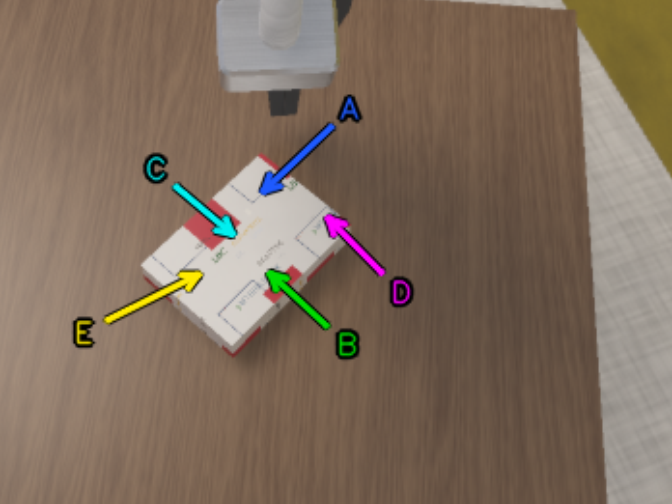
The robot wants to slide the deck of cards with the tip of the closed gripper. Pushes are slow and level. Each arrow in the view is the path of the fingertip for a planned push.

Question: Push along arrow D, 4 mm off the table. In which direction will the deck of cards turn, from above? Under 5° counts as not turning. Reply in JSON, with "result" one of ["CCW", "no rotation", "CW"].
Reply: {"result": "CCW"}
